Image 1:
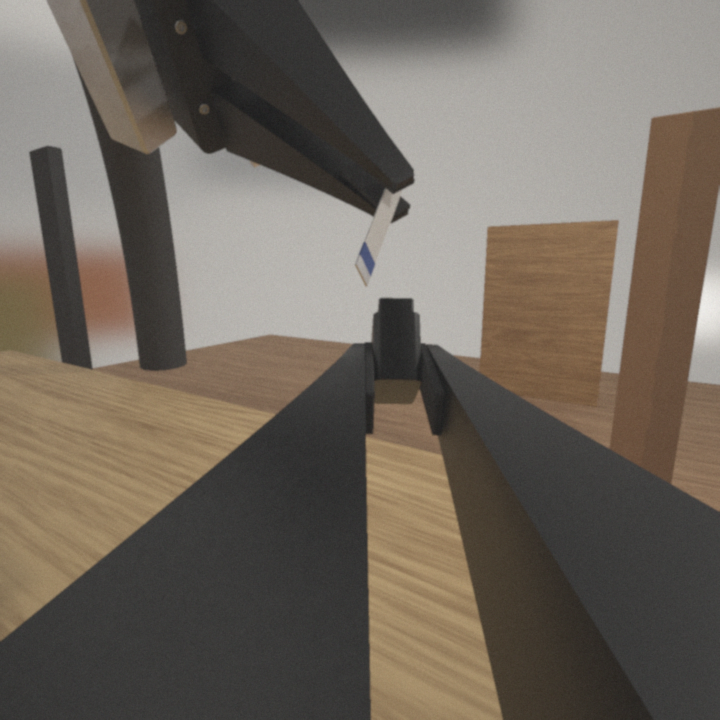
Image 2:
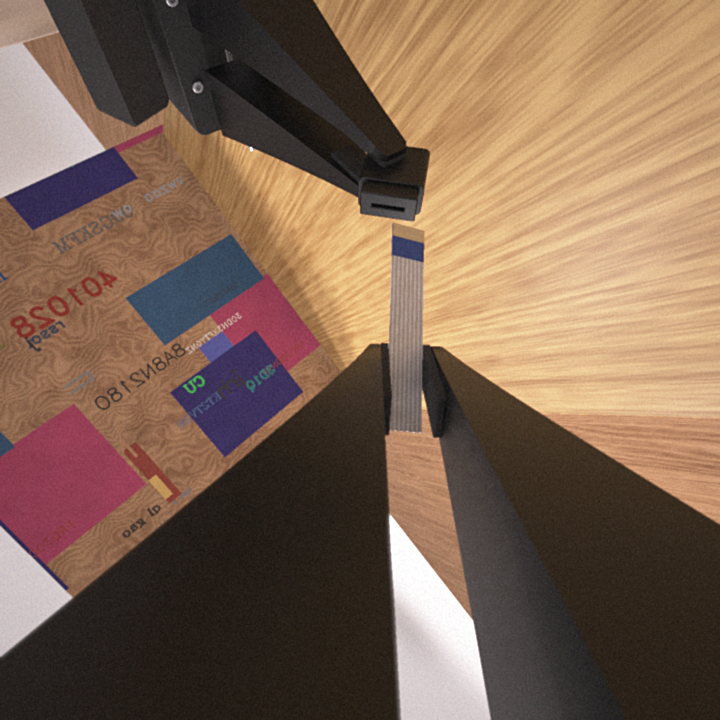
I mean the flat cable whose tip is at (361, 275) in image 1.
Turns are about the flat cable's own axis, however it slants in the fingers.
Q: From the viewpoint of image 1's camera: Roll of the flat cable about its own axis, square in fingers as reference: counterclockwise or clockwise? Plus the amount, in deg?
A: 23° counterclockwise
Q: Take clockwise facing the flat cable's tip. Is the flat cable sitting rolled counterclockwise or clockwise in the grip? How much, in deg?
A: 23° counterclockwise
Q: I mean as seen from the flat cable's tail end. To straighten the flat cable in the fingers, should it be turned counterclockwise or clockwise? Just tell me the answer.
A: Counterclockwise
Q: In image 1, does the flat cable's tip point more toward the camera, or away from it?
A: Toward
